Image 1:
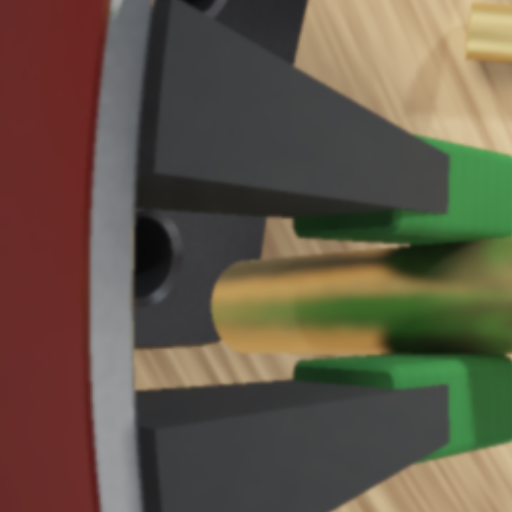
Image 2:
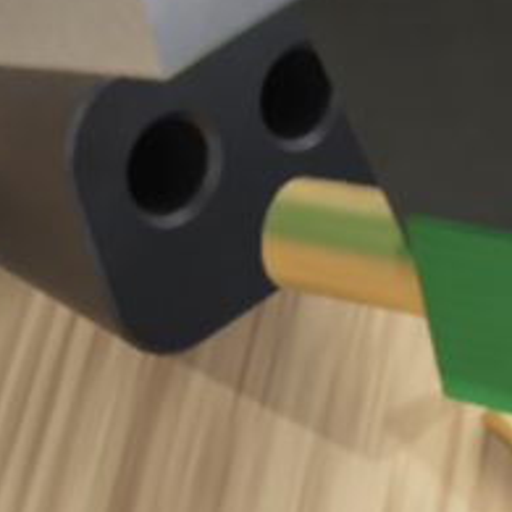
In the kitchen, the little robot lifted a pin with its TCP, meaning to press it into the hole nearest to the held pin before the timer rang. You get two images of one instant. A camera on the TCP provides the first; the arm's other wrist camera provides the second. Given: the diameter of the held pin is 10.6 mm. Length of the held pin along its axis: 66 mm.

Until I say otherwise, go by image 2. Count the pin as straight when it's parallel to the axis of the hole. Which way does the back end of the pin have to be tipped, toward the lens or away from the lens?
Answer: Toward the lens
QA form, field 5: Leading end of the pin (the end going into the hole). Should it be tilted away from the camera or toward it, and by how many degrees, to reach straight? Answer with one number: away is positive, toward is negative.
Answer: 9°
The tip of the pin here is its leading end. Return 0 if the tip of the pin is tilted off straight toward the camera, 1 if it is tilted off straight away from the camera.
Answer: 0
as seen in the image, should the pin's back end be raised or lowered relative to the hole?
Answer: it should be lowered.
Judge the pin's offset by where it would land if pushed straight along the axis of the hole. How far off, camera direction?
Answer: 0.7 mm too close to the camera.
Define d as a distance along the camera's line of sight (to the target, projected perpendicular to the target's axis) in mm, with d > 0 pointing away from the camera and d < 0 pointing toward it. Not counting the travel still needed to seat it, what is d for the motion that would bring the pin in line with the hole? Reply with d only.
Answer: 0.7
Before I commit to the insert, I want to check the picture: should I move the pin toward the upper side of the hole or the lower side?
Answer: Move it toward the upper side in the picture.
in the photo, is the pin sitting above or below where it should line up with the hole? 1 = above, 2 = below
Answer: 2
